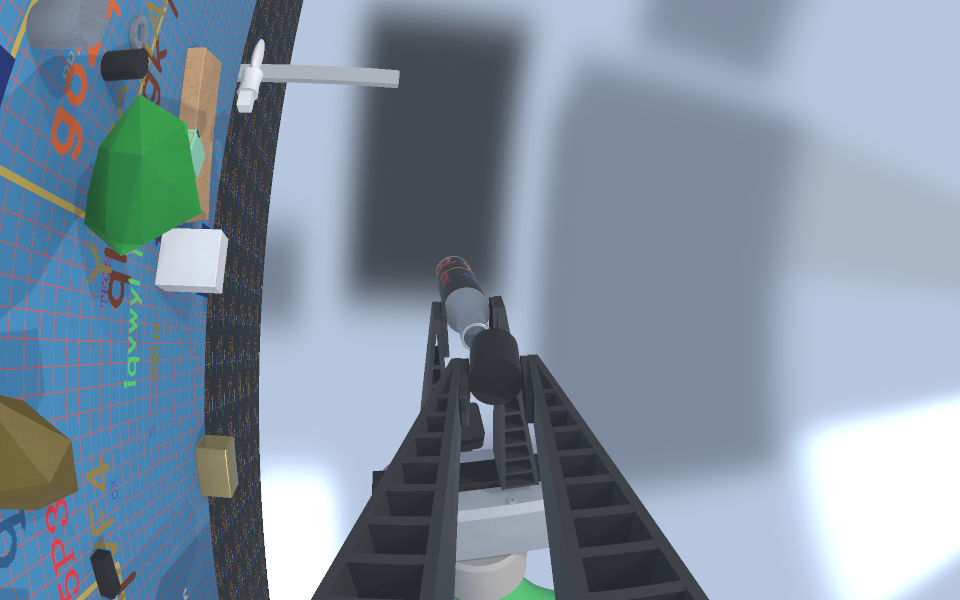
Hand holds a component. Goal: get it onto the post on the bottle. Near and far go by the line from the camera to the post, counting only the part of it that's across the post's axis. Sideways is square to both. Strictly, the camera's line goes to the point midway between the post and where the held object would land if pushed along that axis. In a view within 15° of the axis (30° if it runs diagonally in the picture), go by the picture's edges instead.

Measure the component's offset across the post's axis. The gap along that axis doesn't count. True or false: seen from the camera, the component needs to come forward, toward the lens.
False

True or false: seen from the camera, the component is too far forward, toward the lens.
True

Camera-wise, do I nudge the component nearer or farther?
farther

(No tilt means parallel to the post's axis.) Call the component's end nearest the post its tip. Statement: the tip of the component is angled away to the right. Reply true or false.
true

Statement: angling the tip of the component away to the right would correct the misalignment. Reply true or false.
false

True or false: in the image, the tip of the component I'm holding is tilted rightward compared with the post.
True

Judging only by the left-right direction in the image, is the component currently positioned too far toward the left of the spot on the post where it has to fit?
No

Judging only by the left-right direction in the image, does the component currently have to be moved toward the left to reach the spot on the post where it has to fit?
Yes

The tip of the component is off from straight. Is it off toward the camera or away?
toward

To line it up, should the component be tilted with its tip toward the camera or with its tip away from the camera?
Tilt it 3° with its tip away from the camera.
